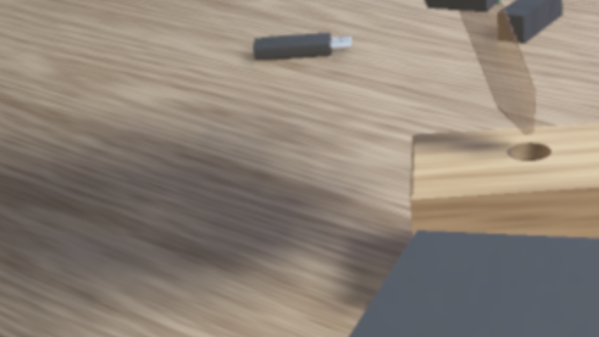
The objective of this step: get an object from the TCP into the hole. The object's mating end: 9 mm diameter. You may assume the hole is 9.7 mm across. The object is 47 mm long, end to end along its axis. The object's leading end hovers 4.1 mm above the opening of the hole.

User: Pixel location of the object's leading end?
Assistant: (529, 133)
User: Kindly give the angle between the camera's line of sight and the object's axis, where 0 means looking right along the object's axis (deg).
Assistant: 74
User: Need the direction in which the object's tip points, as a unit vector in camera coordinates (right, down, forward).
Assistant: [0.34, 0.88, 0.34]
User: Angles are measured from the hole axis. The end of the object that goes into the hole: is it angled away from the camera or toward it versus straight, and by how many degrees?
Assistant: Toward the camera, 7°
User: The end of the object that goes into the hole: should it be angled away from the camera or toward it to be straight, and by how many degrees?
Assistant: Away from the camera, 7°
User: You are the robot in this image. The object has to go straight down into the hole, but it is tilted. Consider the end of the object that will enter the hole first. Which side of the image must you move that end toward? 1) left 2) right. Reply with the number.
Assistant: 1
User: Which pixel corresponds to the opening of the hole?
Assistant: (529, 151)
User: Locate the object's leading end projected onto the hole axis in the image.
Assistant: (528, 134)
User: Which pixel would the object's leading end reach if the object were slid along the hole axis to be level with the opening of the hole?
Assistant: (530, 150)
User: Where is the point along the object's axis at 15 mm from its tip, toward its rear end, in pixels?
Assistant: (504, 69)
